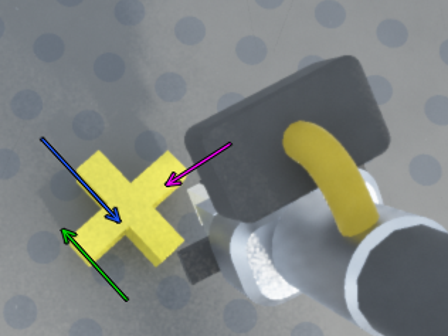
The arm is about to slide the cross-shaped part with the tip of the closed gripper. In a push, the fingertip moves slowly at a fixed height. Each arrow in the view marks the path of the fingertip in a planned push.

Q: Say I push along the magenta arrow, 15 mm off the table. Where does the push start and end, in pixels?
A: From [229, 144] to [167, 184]

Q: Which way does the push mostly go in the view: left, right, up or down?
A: left

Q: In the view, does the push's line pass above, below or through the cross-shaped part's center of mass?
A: Through it

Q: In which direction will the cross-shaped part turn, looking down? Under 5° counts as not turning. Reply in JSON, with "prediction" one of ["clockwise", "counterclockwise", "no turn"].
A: {"prediction": "no turn"}
